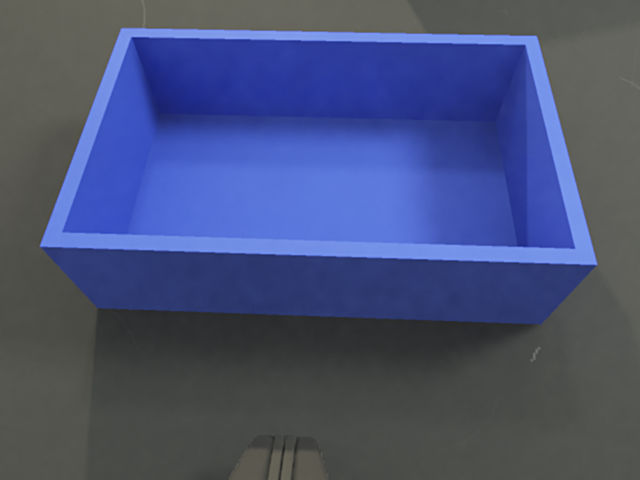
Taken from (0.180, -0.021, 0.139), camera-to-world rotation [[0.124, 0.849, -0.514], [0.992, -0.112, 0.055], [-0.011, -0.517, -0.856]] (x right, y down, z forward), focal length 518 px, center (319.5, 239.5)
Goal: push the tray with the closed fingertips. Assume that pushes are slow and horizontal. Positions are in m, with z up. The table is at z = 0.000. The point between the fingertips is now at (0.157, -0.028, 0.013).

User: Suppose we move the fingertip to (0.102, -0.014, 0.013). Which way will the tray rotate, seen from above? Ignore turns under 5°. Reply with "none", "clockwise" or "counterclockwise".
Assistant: none

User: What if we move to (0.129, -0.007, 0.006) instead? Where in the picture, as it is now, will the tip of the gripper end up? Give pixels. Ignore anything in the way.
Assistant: (353, 329)

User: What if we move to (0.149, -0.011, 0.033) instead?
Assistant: (355, 373)

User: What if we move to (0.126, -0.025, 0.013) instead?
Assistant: (285, 317)

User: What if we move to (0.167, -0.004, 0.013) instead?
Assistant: (396, 473)
